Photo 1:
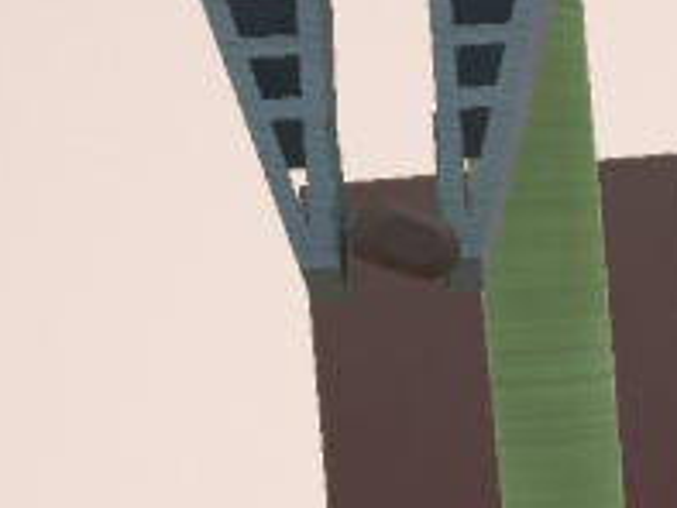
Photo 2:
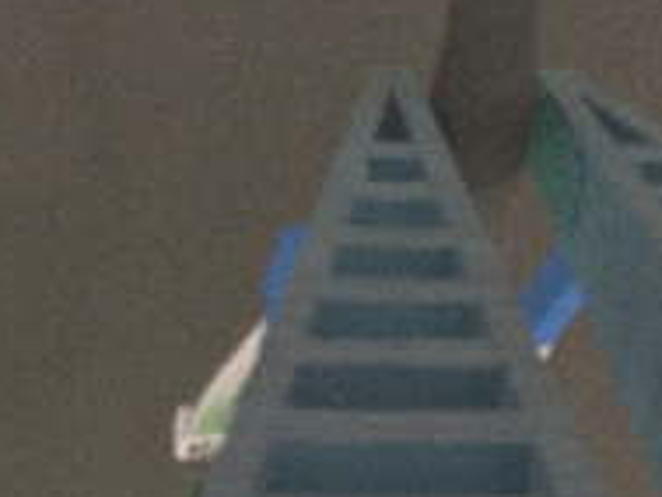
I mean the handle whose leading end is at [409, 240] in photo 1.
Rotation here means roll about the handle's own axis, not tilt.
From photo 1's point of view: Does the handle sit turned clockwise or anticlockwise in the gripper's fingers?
Clockwise
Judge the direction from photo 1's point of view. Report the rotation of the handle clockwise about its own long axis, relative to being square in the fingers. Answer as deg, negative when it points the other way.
23
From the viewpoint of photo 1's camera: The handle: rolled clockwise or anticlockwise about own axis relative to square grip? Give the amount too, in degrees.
Clockwise, 23°
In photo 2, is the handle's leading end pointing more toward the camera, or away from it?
Away
